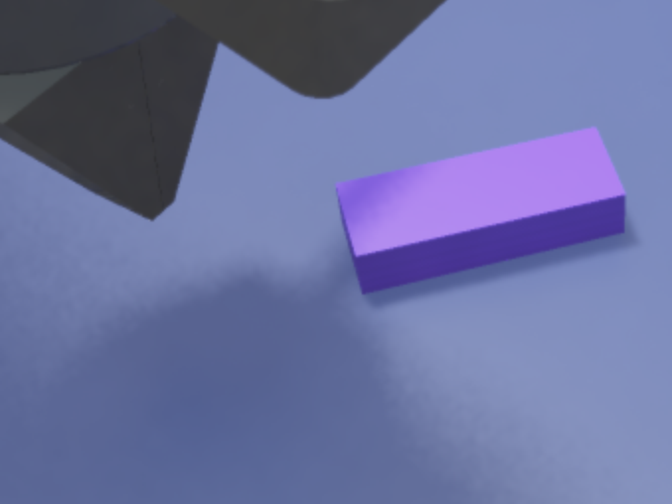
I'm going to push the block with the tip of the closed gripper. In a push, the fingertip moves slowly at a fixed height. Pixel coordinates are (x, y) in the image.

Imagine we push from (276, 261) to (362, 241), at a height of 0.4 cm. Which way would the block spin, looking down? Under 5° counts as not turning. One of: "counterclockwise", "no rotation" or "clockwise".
no rotation
